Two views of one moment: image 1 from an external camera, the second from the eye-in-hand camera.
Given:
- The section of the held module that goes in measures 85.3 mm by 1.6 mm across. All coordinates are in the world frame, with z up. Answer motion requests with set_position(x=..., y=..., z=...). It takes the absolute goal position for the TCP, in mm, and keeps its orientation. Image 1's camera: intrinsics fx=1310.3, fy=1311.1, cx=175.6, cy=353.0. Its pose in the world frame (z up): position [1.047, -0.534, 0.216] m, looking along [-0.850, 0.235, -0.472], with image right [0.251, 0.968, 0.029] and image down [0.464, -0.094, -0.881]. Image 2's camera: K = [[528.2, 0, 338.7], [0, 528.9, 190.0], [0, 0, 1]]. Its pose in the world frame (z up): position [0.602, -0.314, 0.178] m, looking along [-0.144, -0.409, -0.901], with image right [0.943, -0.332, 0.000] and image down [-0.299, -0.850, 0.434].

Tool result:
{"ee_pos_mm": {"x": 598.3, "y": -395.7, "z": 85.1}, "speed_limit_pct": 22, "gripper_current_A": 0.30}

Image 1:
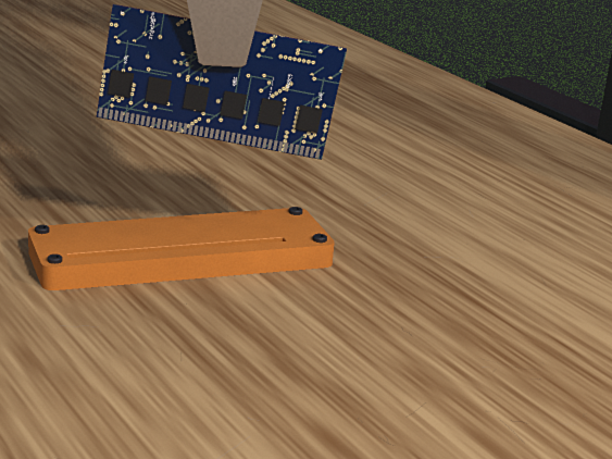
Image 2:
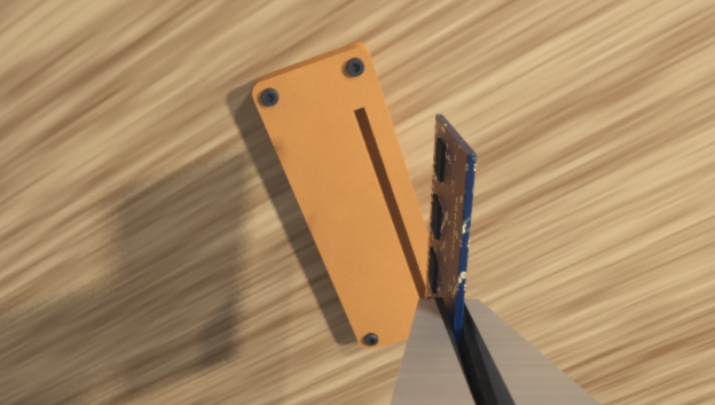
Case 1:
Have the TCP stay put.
set_position(x=598.3, y=-395.7, z=85.1)
